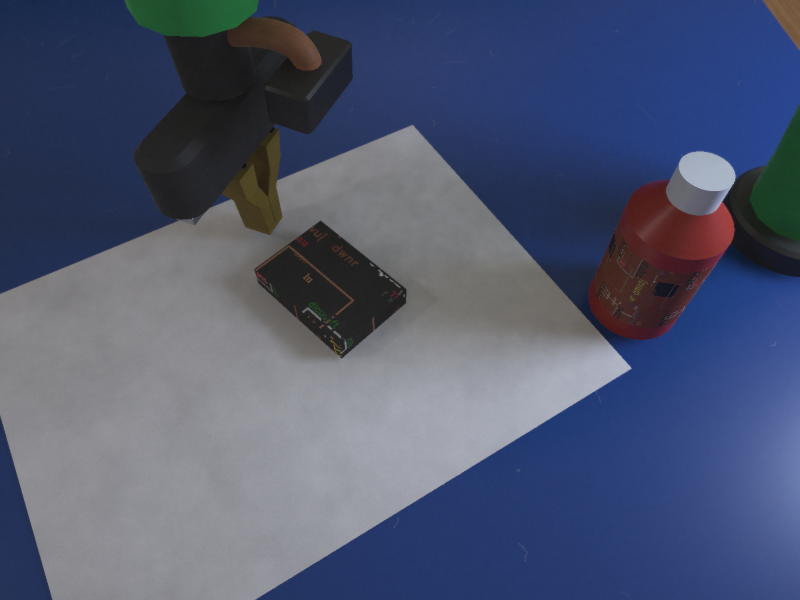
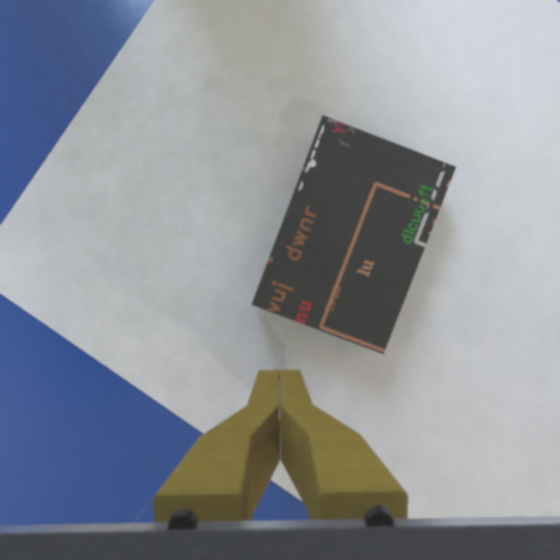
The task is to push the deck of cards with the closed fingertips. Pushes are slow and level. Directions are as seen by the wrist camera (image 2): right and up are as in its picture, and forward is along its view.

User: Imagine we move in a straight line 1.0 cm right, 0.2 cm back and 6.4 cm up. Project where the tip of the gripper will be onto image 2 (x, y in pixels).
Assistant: (302, 245)

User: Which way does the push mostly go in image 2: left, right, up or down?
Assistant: up

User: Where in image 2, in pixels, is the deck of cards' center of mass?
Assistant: (348, 238)

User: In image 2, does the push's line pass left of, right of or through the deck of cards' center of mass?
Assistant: Left of it

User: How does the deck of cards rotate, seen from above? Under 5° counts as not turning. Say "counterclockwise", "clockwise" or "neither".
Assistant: clockwise

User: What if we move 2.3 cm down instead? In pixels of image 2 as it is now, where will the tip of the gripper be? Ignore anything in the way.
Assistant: (279, 443)

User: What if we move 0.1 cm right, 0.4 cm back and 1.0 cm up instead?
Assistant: (281, 372)

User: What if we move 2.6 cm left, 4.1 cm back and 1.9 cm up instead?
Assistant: (189, 383)

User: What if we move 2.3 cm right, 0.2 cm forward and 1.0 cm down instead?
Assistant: (331, 411)

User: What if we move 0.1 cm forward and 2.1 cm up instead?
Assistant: (279, 344)
